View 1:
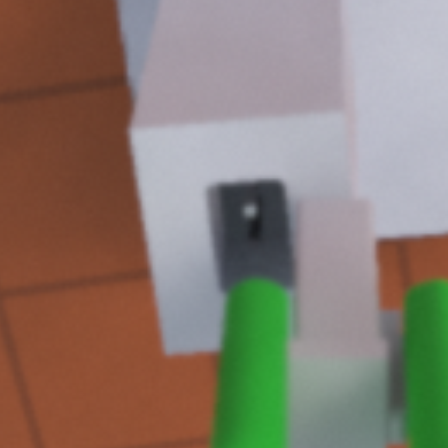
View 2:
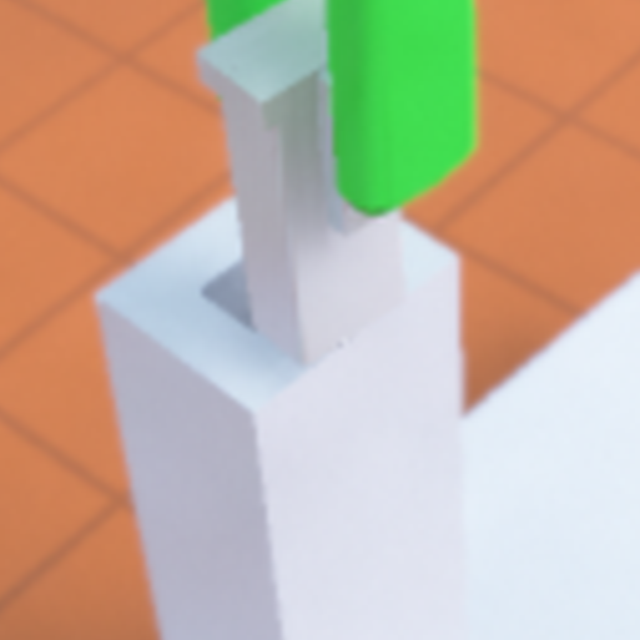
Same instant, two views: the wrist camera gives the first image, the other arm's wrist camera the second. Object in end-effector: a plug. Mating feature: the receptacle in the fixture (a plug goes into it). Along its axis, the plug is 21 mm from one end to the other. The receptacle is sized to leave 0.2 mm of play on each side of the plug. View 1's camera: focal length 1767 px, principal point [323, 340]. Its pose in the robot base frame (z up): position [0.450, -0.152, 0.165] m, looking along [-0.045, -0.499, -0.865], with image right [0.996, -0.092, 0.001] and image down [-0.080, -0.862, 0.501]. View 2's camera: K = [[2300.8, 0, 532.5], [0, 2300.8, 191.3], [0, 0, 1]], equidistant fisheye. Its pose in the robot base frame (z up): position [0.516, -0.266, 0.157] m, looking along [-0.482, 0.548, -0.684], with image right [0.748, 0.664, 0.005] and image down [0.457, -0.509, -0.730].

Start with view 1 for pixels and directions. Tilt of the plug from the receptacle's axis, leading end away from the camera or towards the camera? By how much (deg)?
Towards, 1 deg
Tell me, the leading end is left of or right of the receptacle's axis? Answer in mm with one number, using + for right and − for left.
5.5
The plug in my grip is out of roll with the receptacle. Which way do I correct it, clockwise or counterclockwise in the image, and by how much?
Counterclockwise, by 5°.
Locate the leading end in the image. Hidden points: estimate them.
[334, 250]
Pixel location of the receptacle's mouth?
[251, 237]
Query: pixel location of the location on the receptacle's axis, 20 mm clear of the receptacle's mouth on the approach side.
[239, 396]
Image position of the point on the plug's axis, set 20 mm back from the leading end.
[336, 419]
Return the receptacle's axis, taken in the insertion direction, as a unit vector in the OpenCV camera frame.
[0.00, -0.50, 0.87]
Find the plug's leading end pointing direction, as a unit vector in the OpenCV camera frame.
[0.00, -0.52, 0.85]
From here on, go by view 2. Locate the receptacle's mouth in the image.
[276, 275]
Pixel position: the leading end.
[329, 313]
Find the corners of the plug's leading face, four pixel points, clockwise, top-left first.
[249, 325], [354, 257], [410, 301], [303, 372]
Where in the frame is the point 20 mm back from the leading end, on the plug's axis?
[302, 50]
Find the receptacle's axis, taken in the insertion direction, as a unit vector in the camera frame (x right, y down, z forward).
[0.00, 0.73, 0.68]
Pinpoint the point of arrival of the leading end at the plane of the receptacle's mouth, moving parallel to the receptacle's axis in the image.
[331, 327]
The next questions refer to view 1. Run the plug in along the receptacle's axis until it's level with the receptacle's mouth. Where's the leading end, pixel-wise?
[334, 241]
